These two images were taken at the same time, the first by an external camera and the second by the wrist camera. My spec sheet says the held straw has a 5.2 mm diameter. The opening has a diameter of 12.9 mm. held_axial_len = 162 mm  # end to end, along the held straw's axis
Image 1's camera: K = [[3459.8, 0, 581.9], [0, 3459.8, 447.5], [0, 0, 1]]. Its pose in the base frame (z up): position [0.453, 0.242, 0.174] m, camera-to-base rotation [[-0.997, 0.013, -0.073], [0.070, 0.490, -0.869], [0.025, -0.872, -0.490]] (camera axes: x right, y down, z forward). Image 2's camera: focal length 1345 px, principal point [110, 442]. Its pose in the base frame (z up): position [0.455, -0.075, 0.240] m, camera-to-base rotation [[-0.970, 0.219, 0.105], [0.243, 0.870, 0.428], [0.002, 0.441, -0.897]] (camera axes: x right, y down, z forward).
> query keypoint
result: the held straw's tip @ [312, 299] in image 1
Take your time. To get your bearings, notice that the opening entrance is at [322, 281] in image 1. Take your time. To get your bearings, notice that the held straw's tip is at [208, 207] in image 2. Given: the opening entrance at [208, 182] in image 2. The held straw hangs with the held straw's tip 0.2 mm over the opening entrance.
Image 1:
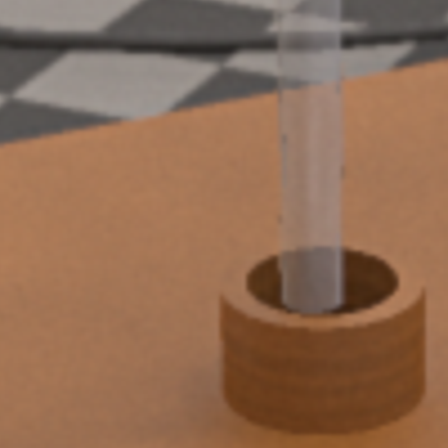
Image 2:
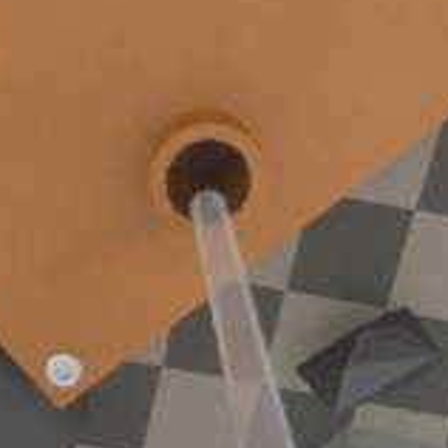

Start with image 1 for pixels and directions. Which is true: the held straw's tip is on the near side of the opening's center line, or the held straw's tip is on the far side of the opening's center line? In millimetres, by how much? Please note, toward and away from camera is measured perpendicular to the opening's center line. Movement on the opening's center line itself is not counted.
near side, 4 mm
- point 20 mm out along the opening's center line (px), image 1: [319, 60]
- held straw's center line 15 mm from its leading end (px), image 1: [310, 134]
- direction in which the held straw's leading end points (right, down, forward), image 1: [-0.03, 0.87, 0.49]
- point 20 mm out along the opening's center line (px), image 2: [218, 221]
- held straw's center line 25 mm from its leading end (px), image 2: [221, 261]
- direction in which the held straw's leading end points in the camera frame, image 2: [0.00, -0.45, 0.90]
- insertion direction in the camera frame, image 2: [0.00, -0.44, 0.90]
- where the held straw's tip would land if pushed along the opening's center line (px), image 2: [208, 206]
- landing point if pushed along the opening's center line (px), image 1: [312, 301]
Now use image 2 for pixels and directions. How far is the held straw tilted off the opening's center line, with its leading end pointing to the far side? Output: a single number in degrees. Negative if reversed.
-0.3
